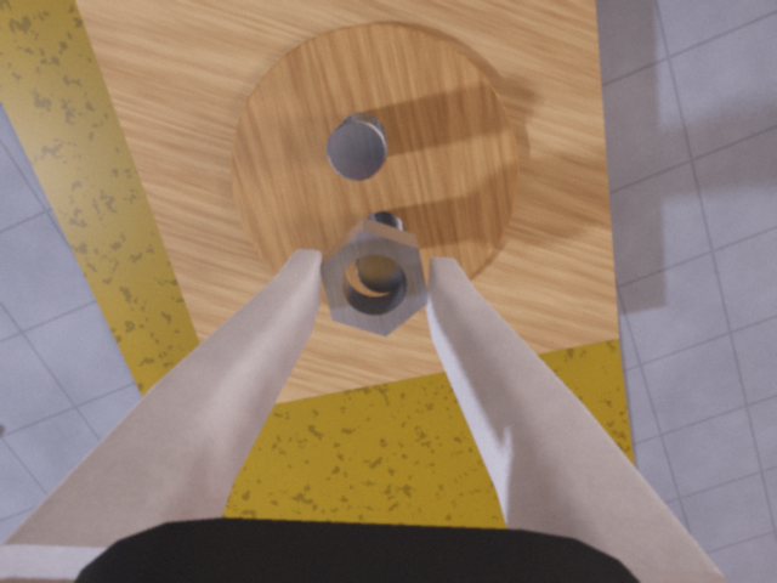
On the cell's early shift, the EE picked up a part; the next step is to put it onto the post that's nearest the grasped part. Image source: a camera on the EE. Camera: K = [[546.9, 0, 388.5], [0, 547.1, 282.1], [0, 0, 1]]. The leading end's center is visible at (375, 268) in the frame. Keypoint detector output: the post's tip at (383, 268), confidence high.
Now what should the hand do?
Move the part 2.8 mm right. Then guide it straight on.
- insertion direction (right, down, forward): [-0.01, -0.34, 0.94]
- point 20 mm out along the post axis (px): (383, 289)
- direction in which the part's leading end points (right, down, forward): [-0.01, -0.34, 0.94]
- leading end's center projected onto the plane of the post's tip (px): (375, 268)
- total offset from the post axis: 2.8 mm
